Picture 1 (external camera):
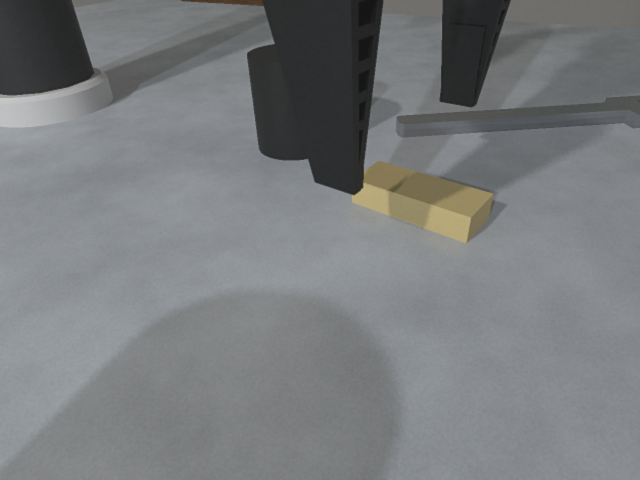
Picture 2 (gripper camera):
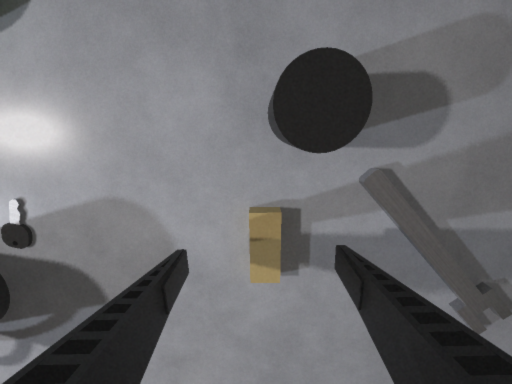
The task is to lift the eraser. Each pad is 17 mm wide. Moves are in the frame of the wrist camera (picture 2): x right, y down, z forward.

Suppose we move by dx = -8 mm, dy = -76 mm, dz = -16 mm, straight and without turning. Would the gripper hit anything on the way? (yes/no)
yes
